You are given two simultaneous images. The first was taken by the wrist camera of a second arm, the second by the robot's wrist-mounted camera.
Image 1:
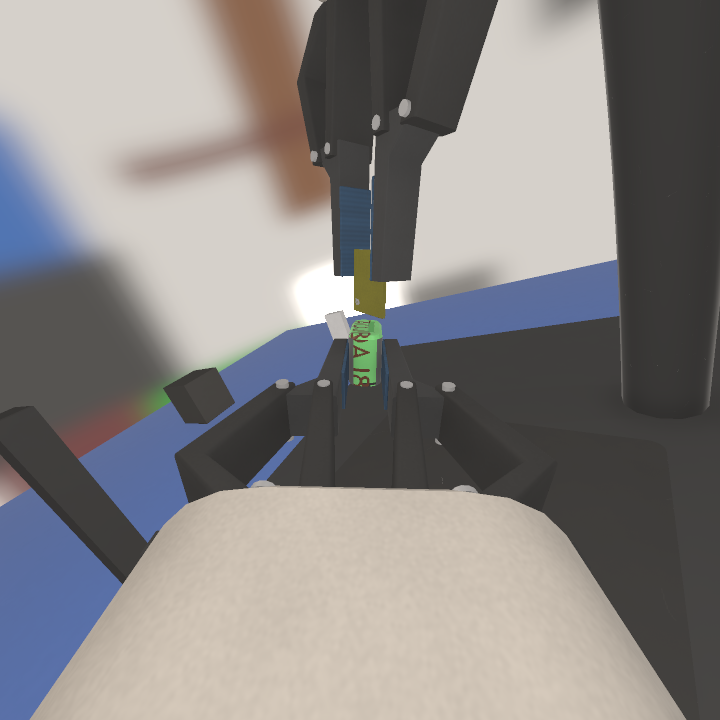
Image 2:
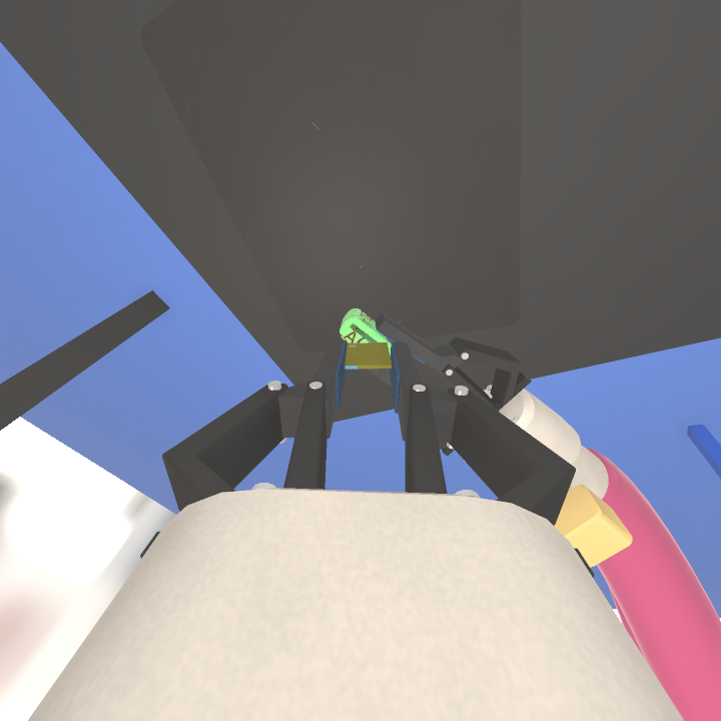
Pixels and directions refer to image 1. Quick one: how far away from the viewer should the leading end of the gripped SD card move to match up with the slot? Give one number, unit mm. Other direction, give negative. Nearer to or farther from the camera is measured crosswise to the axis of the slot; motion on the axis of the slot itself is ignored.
1.5
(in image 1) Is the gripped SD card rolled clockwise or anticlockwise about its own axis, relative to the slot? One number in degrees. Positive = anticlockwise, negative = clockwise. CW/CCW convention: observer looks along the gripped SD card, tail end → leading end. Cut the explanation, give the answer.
39
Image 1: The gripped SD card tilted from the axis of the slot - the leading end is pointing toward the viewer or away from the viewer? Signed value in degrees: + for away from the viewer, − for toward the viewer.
1
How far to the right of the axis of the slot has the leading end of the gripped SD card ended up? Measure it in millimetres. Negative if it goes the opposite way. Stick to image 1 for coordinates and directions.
-1.5
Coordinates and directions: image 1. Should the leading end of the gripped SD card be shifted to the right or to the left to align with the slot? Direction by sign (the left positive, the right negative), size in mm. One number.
-1.5
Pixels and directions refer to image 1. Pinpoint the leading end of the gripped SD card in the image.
[368, 314]
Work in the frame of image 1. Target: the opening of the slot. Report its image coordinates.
[371, 326]
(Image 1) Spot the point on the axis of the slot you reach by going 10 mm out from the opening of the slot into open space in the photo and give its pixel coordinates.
[371, 307]
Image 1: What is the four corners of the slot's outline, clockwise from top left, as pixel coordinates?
[368, 320], [374, 320], [374, 332], [368, 331]
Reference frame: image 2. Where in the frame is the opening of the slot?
[367, 337]
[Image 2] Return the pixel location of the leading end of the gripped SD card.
[367, 344]
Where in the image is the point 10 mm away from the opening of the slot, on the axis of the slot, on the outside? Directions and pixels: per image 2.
[366, 342]
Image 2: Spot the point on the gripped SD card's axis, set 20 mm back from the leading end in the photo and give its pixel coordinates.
[367, 357]
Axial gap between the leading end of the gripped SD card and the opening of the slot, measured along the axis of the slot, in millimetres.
6.7 mm
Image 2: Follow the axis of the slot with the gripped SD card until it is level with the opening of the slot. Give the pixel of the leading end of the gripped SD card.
[367, 340]
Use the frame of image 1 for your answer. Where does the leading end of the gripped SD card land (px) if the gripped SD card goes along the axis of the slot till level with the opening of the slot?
[368, 326]
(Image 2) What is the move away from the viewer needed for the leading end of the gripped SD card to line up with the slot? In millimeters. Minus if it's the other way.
-2.2
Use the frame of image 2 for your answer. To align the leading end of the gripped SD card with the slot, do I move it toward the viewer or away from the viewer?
toward
